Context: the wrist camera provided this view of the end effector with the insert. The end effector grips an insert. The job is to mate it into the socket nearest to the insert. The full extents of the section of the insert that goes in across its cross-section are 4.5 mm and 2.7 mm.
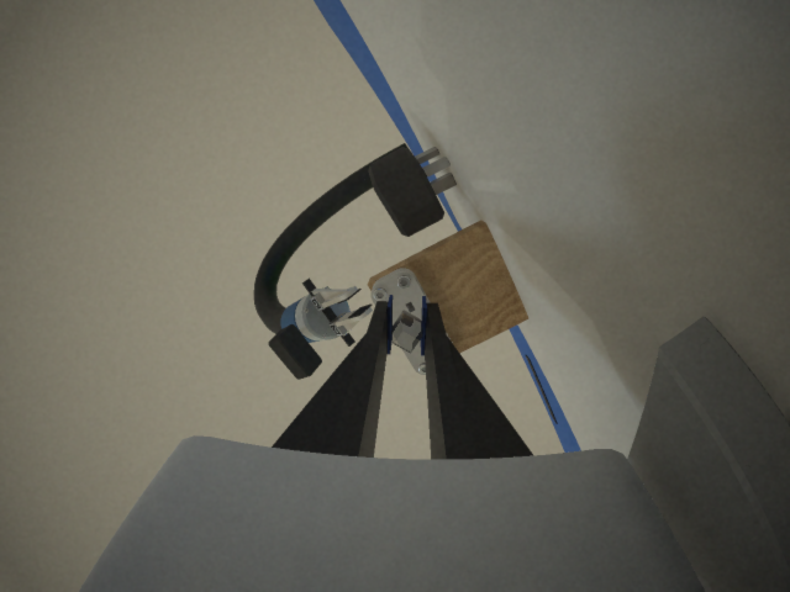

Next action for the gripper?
Turn the insert 30 degrees clockwise, as seen from its rear end. Shift the insert 1.4 mm right and 3.9 mm farther from the camera. Then guide it straight in.

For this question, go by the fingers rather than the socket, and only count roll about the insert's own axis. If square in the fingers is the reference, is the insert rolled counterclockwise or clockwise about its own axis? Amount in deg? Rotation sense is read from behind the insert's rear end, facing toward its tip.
Unclear from this view: somewhere between 47 degrees clockwise and 12 degrees clockwise. A closer look or another angle would help.

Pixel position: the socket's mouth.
[410, 307]

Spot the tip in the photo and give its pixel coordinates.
[407, 314]

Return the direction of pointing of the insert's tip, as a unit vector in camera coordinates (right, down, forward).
[0.02, -0.32, 0.95]

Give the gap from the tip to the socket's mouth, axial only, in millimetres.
20.3

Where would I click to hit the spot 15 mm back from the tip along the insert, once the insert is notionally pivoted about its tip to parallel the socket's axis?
[407, 328]

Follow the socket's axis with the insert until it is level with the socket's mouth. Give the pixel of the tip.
[407, 300]

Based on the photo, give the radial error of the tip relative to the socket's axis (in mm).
4.1
